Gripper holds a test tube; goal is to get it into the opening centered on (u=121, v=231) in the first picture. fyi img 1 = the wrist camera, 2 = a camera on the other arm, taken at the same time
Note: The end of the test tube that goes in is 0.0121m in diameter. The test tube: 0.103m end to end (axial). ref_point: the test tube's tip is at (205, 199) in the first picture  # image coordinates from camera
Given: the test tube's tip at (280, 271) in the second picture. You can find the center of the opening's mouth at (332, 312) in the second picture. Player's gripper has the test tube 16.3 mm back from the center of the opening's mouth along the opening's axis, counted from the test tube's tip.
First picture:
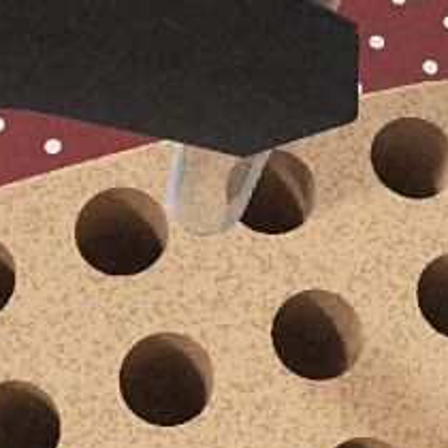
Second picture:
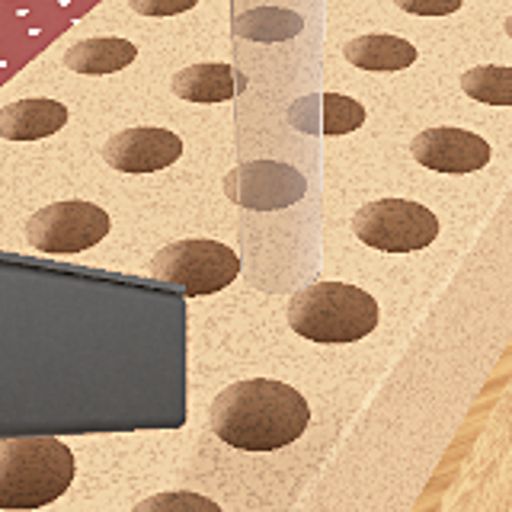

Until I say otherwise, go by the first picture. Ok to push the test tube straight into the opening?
Not yet. Shift the test tube 12 mm left and 2 mm to the near side. Then guide it straight in.
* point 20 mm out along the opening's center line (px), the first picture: (125, 192)
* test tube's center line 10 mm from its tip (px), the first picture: (212, 177)
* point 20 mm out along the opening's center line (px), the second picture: (334, 215)
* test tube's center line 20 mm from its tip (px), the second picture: (279, 164)
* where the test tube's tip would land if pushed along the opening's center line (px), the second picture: (281, 349)
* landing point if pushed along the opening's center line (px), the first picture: (195, 230)

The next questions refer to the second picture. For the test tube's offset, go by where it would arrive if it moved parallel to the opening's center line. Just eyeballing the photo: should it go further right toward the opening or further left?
It should go further right.

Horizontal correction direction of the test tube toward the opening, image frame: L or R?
R
